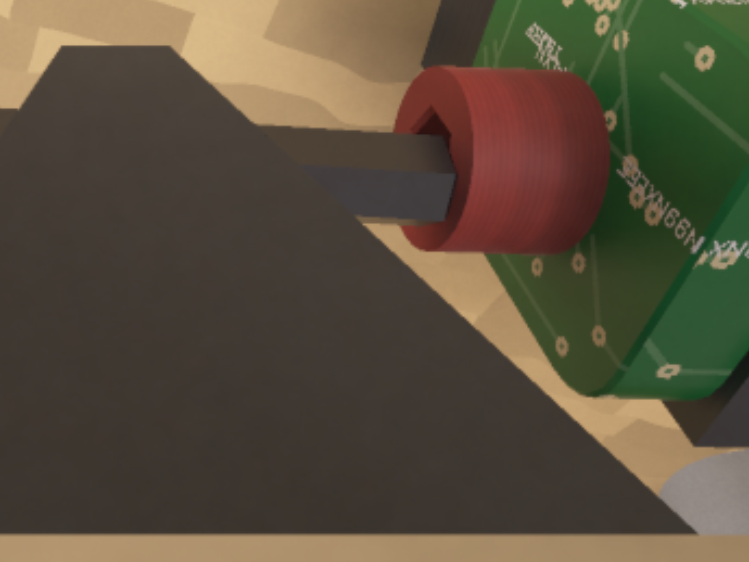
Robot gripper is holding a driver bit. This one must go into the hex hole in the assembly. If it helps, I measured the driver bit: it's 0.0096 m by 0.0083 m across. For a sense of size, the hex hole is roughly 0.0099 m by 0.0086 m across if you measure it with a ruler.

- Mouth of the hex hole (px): (426, 159)
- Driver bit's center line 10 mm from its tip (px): (337, 176)
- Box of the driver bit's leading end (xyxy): [419, 143, 456, 220]
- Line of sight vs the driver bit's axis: 65°
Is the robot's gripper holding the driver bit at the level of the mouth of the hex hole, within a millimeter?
Yes
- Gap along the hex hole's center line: 0.3 mm
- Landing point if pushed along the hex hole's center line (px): (440, 182)
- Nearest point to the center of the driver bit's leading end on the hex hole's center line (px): (424, 159)
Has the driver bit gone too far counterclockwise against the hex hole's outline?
No
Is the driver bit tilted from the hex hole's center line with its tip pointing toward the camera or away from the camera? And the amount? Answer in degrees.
1° away
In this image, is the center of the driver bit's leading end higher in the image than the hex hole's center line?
No
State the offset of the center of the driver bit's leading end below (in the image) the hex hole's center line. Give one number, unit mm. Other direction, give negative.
2.3
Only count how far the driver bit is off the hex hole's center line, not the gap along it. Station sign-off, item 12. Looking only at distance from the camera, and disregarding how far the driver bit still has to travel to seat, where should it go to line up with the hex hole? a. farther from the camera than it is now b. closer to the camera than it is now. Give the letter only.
a
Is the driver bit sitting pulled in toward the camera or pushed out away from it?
Pulled in toward the camera, 3.2 mm.
